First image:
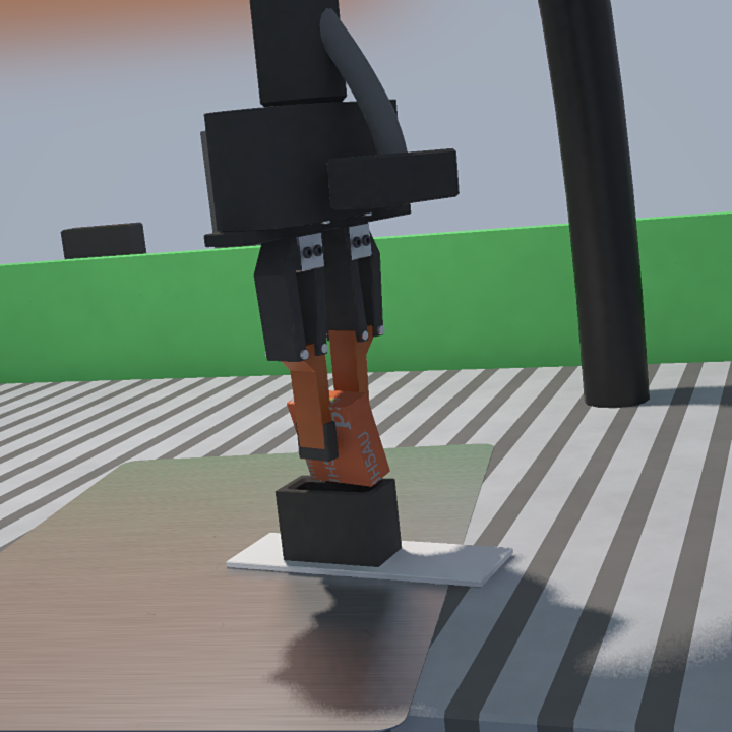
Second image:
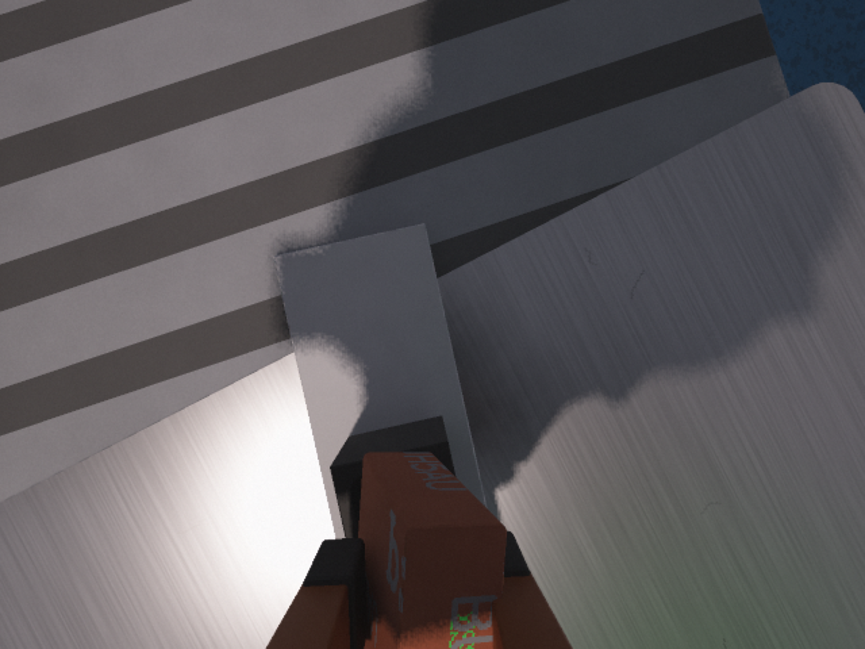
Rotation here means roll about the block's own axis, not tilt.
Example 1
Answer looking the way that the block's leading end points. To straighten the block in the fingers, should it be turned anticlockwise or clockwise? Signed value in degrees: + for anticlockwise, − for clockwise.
+6
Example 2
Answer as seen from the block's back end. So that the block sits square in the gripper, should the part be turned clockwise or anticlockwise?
Anticlockwise
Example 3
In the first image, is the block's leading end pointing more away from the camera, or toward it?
Away
